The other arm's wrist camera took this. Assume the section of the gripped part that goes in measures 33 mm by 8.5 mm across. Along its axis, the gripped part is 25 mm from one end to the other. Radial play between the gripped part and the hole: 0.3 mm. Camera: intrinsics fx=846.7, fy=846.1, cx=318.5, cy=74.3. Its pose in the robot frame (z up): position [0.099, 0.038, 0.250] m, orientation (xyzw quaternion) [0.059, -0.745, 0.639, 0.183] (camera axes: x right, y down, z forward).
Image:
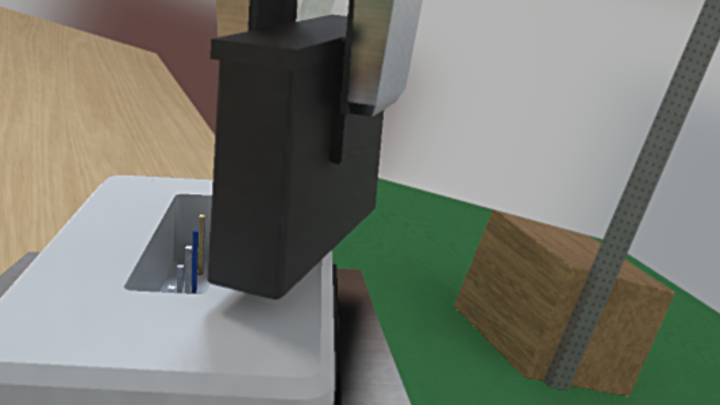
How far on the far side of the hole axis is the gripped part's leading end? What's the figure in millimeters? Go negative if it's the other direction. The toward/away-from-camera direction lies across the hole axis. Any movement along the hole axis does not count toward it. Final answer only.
-7.0
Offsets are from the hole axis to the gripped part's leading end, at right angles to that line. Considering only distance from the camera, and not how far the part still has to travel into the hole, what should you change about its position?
Move it farther from the camera
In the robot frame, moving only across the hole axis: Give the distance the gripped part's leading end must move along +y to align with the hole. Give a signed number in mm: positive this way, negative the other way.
-8.0
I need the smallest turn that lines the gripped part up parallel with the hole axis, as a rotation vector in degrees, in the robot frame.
[0, 1, 0]
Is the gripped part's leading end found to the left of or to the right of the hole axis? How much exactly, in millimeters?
13.8 mm right
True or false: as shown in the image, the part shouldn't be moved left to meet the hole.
False
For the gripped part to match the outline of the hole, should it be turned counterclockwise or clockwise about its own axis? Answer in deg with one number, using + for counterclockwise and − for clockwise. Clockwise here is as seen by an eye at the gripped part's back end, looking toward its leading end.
20.4
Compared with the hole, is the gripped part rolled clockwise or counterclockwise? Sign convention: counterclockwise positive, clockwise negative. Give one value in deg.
-20.4
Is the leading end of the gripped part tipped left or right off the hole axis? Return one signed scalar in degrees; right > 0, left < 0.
-1.0
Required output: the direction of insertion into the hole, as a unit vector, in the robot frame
[-0.30, 0.00, -0.95]
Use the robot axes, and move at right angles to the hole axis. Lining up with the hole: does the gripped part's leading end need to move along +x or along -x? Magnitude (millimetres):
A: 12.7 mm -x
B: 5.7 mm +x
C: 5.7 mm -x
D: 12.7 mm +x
D
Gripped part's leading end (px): [302, 241]
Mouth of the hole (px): [188, 236]
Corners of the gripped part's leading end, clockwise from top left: [203, 284], [318, 197], [376, 208], [280, 302]
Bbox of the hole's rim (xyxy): [121, 193, 238, 295]
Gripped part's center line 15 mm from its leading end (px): [311, 118]
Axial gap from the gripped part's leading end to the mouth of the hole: 2.4 mm
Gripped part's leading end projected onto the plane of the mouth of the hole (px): [301, 260]
